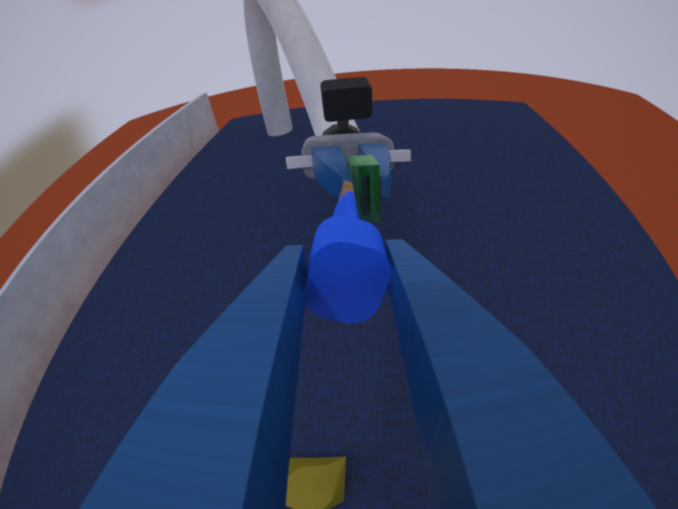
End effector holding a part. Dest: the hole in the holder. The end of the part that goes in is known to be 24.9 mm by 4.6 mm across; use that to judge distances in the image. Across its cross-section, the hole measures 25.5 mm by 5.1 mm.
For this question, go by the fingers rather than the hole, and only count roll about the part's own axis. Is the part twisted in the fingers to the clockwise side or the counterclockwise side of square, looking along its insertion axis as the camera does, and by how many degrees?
the clockwise side, 19 degrees
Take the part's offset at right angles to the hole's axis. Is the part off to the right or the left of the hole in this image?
The left
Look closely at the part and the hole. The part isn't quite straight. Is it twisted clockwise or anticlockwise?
clockwise
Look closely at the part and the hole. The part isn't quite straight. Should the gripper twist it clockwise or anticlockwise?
anticlockwise
